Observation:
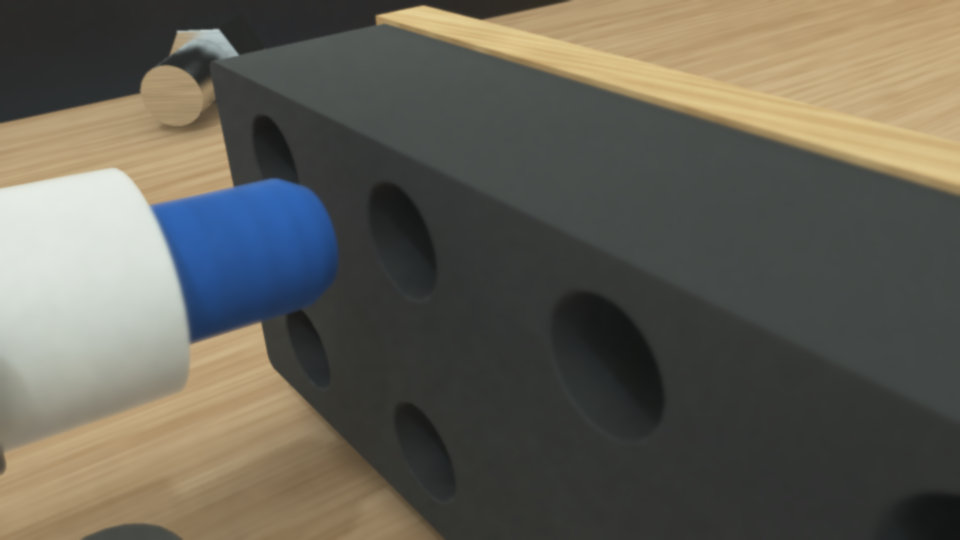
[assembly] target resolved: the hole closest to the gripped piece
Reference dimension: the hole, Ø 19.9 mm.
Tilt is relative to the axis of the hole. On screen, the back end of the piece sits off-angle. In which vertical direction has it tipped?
Up
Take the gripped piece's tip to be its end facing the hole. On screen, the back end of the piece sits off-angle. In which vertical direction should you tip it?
Down
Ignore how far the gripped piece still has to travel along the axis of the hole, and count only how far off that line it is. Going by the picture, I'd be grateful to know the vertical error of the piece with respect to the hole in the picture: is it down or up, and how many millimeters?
Up, 5.3 mm
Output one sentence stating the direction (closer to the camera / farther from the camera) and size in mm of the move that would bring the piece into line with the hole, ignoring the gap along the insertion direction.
Move it 2.4 mm farther from the camera.
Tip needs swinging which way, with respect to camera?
Toward the camera.
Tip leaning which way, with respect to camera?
Away from the camera.
